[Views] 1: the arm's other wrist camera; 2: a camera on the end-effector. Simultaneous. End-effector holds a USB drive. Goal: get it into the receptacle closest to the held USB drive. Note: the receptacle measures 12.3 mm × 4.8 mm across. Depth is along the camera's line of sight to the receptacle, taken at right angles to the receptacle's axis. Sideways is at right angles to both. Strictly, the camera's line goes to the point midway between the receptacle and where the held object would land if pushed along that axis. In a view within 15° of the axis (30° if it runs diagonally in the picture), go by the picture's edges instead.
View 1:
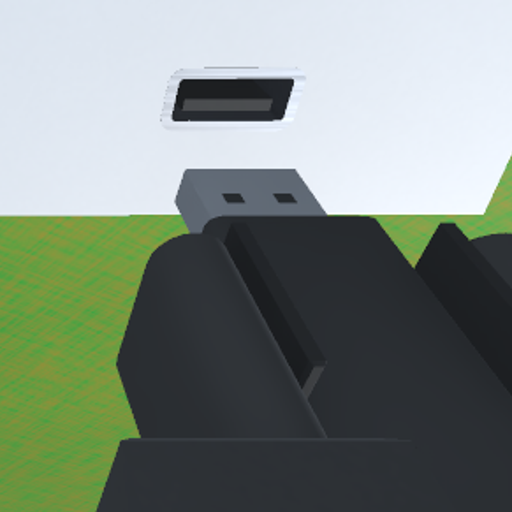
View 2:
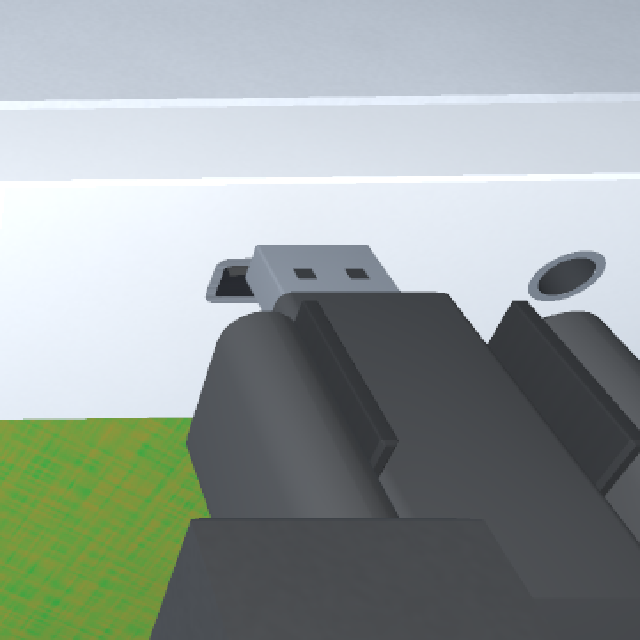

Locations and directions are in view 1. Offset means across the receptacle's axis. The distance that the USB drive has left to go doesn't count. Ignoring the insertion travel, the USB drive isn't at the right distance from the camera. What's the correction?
Bring it closer to the camera.

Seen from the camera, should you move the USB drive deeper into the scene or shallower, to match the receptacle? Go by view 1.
Shallower

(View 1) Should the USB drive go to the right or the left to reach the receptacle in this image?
The right

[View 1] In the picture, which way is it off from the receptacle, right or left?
left

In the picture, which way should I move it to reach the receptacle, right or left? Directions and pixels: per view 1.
right

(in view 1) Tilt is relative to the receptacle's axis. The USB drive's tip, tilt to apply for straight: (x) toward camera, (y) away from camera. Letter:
y

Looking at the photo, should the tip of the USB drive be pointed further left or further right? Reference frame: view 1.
It should be pointed further left.

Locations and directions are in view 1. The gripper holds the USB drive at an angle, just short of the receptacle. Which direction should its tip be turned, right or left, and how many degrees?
Left, 5 degrees
